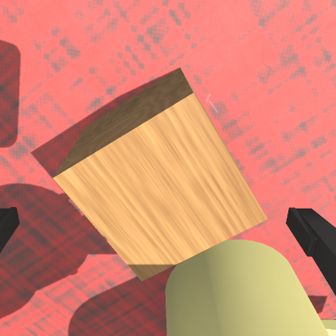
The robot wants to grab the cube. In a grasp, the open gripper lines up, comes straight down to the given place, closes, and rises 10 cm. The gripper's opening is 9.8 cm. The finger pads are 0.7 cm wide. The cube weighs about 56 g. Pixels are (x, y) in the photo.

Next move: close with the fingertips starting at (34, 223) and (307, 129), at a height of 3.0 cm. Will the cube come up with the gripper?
Yes.
